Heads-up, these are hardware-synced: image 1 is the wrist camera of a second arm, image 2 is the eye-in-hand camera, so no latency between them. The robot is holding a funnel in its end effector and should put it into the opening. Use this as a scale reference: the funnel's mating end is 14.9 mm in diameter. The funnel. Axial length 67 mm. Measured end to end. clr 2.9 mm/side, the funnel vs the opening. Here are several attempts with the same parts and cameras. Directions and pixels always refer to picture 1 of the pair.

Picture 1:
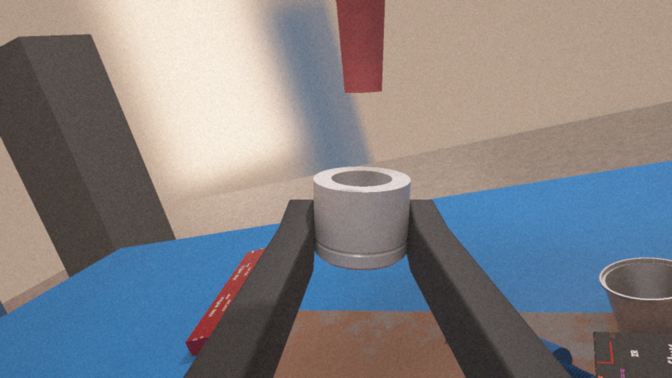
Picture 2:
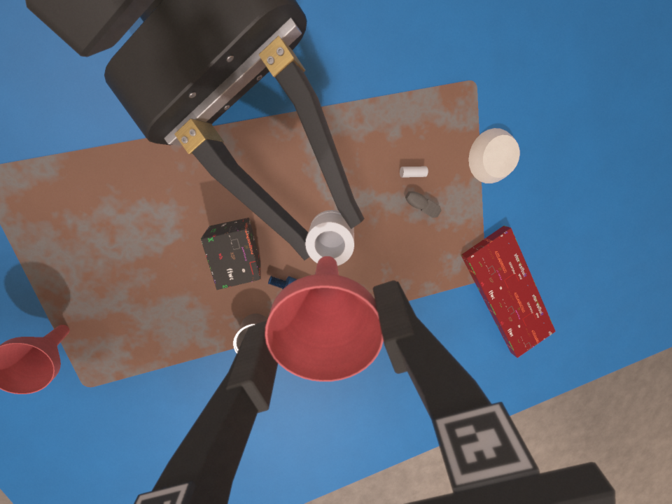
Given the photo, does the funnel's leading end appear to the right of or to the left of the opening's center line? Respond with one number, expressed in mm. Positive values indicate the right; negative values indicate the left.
0.0

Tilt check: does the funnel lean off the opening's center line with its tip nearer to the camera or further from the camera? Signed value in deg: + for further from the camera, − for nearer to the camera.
-1
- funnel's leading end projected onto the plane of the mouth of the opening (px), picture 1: [361, 177]

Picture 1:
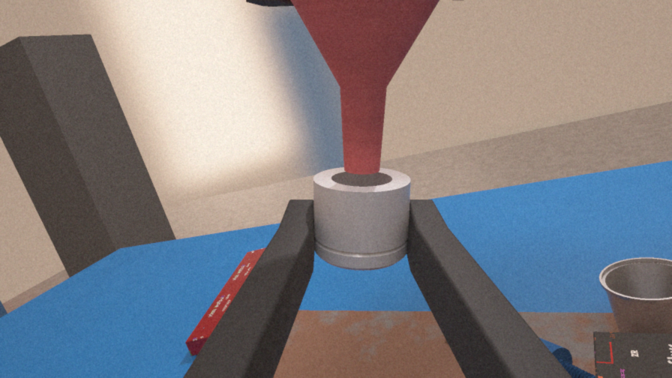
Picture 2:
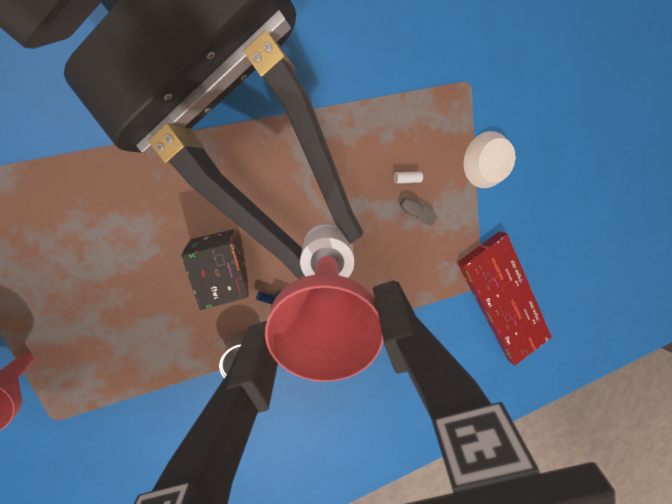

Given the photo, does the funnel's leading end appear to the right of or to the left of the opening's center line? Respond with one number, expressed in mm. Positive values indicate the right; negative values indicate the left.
0.0

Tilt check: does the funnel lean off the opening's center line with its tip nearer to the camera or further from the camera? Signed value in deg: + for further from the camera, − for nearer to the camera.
0
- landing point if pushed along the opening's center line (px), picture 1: [361, 178]
